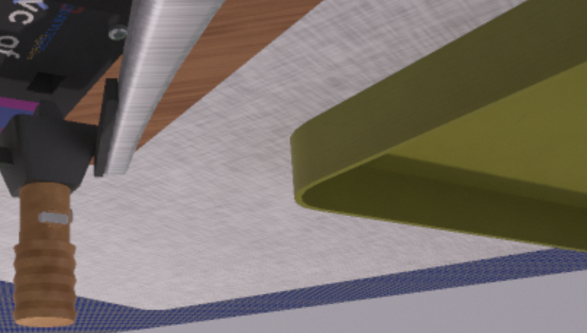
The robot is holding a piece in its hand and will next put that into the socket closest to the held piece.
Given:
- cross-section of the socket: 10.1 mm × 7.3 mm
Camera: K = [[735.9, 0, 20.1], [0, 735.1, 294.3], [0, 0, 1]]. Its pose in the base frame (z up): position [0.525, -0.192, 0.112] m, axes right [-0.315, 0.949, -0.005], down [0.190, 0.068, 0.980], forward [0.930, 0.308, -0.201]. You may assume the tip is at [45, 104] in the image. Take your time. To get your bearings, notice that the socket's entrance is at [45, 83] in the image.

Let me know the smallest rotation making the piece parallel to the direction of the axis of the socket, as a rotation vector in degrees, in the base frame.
[0, 0, 0]
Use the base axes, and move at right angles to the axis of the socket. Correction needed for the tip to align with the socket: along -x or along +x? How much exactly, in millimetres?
0.0 mm
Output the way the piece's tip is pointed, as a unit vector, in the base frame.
[0.00, 0.00, -1.00]
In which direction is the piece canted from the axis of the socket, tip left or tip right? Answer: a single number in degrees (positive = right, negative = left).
0
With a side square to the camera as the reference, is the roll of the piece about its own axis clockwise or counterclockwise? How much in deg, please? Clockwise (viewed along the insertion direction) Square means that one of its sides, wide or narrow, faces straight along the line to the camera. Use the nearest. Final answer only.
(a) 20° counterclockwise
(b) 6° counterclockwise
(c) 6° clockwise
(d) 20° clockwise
d
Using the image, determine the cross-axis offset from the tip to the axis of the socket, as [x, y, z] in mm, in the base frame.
[0.0, 0.2, 0.0]
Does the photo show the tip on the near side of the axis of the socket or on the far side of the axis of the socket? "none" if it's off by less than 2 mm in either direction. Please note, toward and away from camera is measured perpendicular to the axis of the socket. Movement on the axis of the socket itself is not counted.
none
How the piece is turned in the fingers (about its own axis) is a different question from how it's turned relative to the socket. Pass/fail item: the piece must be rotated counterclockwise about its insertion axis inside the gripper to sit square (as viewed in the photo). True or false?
True
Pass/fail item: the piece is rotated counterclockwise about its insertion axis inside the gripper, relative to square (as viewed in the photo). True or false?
False
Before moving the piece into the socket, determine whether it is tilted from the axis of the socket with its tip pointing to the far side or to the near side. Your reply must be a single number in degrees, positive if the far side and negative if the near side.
0
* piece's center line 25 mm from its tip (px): [44, 197]
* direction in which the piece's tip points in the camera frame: [0.01, -0.98, 0.20]
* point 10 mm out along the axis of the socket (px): [45, 119]
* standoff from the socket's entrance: 5.7 mm
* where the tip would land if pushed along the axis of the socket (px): [45, 83]
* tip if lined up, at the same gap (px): [45, 104]
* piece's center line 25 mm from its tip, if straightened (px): [45, 197]
